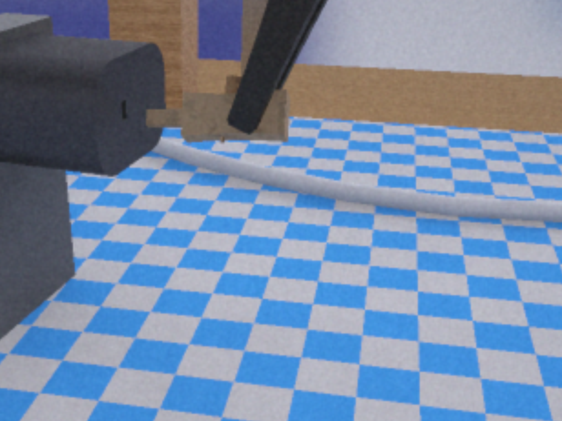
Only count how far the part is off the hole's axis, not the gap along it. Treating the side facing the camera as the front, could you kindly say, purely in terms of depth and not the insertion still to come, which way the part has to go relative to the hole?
Toward the front
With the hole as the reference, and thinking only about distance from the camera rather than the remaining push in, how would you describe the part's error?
Further from the camera than the target
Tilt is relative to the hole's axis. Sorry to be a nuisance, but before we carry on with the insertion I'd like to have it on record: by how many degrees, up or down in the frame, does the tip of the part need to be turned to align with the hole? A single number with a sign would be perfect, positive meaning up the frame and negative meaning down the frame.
+7°
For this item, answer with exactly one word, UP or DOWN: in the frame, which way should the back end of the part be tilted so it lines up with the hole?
DOWN
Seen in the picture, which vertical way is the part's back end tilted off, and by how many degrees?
Up, 7°
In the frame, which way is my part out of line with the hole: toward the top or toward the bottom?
bottom
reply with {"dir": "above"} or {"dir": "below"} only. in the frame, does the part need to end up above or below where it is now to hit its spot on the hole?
{"dir": "above"}
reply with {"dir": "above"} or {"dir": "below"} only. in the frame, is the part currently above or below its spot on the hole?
{"dir": "below"}
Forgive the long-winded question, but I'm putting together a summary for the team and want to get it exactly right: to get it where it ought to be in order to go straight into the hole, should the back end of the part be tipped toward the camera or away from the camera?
Toward
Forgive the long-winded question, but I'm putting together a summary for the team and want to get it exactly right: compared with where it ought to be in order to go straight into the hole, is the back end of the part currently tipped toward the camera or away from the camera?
Away
